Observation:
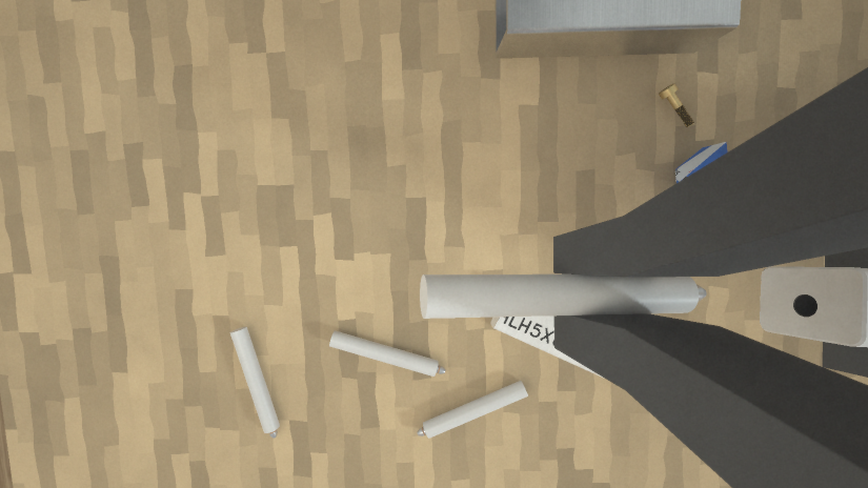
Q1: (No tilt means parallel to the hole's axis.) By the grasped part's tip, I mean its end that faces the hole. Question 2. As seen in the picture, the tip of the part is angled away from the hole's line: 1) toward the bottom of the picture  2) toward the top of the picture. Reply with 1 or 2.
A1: 2
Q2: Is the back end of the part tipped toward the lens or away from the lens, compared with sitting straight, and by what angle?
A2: Toward the lens, 1.7°
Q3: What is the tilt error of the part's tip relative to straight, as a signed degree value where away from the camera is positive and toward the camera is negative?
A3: +1.7°
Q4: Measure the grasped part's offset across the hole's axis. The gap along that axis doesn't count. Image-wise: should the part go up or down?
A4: Down
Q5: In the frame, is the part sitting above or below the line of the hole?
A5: Above
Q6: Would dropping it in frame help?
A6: Yes
